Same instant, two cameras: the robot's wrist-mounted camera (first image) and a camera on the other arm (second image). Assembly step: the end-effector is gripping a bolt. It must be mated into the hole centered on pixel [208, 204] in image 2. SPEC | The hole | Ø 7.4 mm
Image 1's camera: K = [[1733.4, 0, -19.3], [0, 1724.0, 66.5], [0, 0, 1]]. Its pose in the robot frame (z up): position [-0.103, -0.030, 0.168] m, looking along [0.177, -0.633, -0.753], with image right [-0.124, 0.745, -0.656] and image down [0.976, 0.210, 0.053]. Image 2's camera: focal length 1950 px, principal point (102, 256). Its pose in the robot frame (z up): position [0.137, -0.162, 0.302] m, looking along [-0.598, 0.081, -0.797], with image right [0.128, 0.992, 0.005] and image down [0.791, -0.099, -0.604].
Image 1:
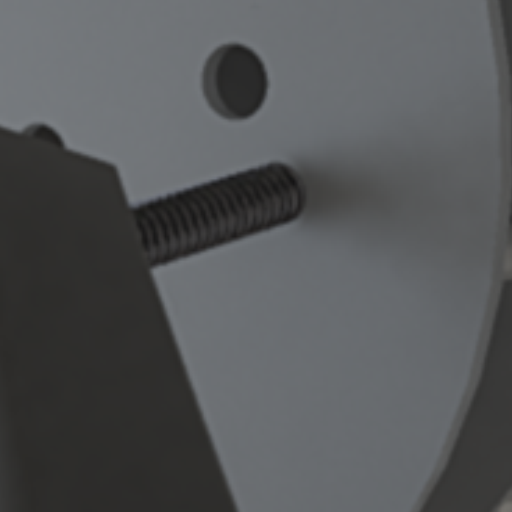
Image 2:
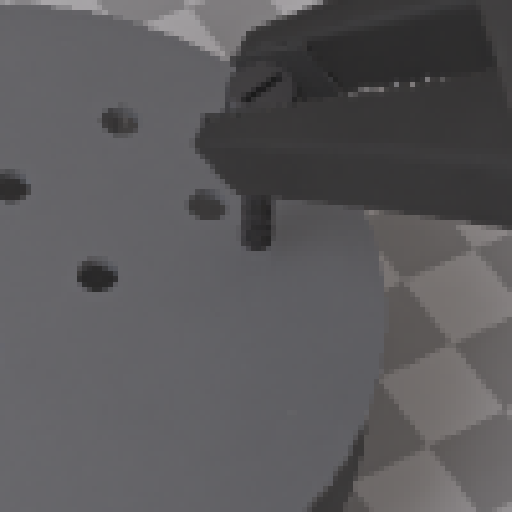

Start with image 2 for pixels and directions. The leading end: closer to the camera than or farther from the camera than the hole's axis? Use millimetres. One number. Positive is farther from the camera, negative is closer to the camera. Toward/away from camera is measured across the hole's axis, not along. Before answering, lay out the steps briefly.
Image 2: leading end at (255, 238), hole at (208, 204)
Image 1: leading end at (281, 192), hole at (234, 81)
Let g be the gap along the axis, d the offset away from image 2's camera, and s the offset to the right in image 2
s ≈ 8.9 mm
In image 2 it looks -5.3 mm out along the axis: 0.63 g + 0.78 d - 0.02 s = -5.3
In image 1 it looks -3.1 mm out along the axis: 0.54 g - 0.44 d - 0.72 s = -3.1
Solving: g = 0.5 mm, d = -6.9 mm
=> -6.9
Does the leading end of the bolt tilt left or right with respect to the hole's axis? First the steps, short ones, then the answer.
Leading end at (255, 238)
30 mm back along its center line: (260, 141)
If it were straight, that would be at (268, 126)
The difference has a component of 6.7 px left
At about 6.15 px/mm, that's 6.7 / 6.15 = 1.1 mm
Its tail end leans asin(1.1 / 30) = 2° that way, so its leading end points right
=> right
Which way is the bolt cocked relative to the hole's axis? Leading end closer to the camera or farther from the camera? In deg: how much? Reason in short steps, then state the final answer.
Leading end at (255, 238)
30 mm back along its center line: (260, 141)
If it were straight, that would be at (268, 126)
The difference has a component of 15.1 px closer to the camera
At about 4.64 px/mm, that's 15.1 / 4.64 = 3.3 mm
Its tail end leans asin(3.3 / 30) = 6° that way, so its leading end points farther from the camera
=> 6 degrees farther
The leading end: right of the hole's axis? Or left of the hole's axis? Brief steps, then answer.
Leading end at (255, 238), hole at (208, 204)
Gap along the axis ≈ 0.5 mm
Pushed straight in, it lands at (255, 240)
Its miss has a component of 50.5 px right
Scale that way ≈ 5.65 px/mm
Offset = 50.5 / 5.65 = 8.9 mm
=> right
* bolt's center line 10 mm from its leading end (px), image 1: (214, 213)
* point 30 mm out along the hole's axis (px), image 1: (31, 104)
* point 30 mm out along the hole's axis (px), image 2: (216, 92)
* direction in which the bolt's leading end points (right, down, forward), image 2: [0.04, 0.52, 0.85]
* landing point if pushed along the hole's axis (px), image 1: (283, 191)
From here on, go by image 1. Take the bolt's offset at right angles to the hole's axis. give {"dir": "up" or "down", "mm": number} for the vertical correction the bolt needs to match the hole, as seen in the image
{"dir": "up", "mm": 10.8}
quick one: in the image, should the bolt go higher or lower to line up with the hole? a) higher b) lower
a
